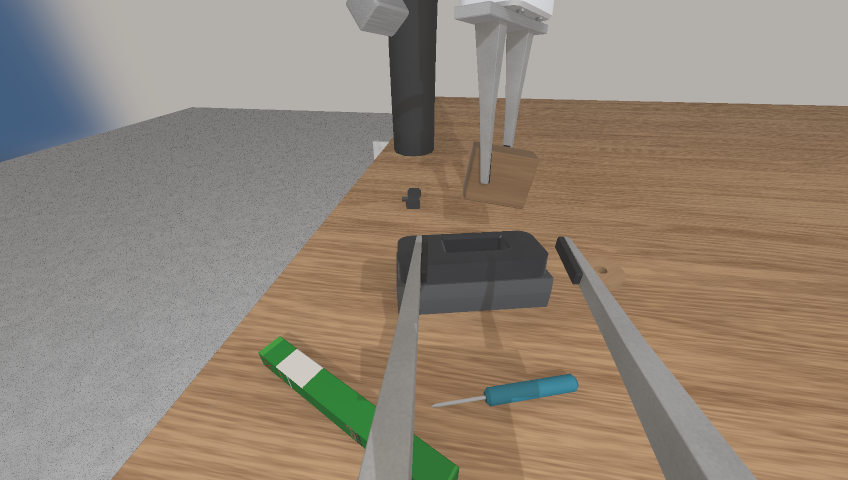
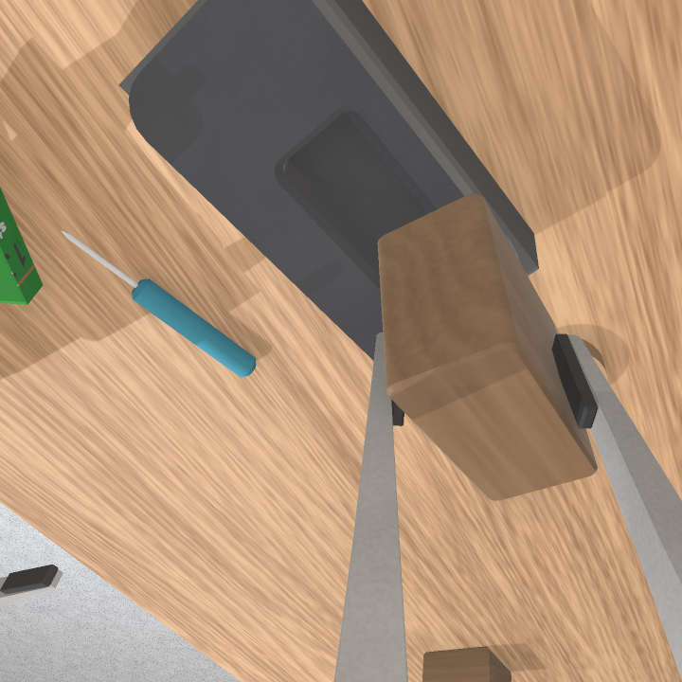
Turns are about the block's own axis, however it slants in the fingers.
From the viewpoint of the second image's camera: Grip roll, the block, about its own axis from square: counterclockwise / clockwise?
Counterclockwise
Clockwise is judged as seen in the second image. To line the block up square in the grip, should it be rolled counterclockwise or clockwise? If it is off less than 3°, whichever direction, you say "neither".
Clockwise
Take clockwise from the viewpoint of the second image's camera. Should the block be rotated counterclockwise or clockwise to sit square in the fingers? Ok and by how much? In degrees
Clockwise, 32°
